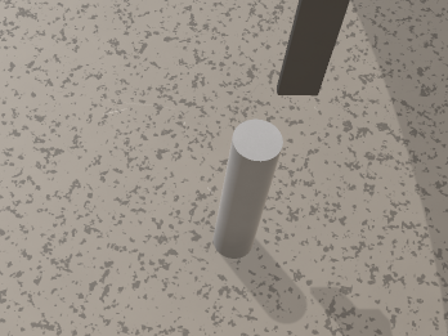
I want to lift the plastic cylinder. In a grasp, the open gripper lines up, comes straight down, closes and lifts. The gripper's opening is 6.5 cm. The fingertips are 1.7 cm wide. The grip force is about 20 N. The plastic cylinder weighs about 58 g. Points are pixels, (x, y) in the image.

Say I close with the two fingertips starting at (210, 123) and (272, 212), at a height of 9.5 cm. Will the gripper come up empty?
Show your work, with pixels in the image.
Way in: clear.
The fingers overlap it by 2.3 cm from their tips.
Width at the pads: 2.5 cm
Once gripped, the pads press on it head-on.
Weight: about 58 g
Center of mass: (243, 195), 0.7 cm horizontally from the middle of where it's gripped
The pads can hold that.
Answer: No.
